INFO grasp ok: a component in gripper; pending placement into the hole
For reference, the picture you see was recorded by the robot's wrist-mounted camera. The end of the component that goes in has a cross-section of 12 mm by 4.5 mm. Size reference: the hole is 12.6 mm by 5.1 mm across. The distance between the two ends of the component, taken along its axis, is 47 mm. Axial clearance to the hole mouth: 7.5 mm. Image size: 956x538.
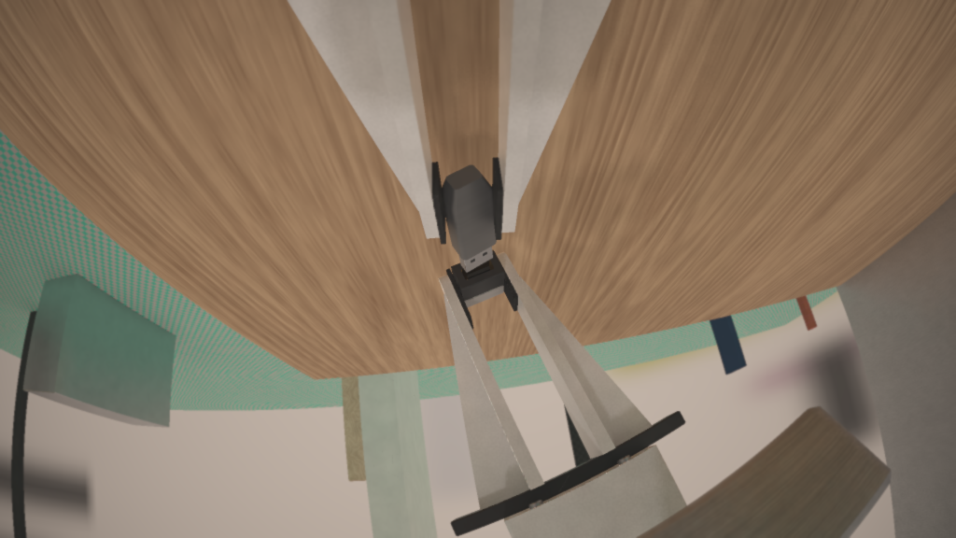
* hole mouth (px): [477, 269]
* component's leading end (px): [477, 261]
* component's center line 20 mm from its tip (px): [472, 230]
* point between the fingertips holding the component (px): [469, 225]
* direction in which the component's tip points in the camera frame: [0.07, 0.53, 0.85]
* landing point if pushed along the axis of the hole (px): [477, 269]
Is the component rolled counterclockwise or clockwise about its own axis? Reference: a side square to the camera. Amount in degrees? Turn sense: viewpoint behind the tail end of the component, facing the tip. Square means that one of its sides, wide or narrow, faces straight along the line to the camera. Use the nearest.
24° counterclockwise
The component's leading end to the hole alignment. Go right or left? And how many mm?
0.0 mm
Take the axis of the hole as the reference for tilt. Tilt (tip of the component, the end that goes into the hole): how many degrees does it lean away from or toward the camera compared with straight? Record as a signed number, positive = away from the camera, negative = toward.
-7°
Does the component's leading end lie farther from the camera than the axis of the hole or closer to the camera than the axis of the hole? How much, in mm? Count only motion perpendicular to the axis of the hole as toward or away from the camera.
0.1 mm closer
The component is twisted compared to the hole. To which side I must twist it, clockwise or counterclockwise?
Clockwise
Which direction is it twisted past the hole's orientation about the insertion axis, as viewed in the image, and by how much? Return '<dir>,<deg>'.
counterclockwise,9
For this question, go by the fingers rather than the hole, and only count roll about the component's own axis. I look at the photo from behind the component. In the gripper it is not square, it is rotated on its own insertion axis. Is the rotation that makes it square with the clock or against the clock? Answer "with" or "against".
with
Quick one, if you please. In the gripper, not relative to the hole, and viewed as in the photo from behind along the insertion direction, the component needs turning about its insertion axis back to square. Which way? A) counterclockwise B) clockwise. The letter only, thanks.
B
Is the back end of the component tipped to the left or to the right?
left
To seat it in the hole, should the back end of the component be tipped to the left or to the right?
right
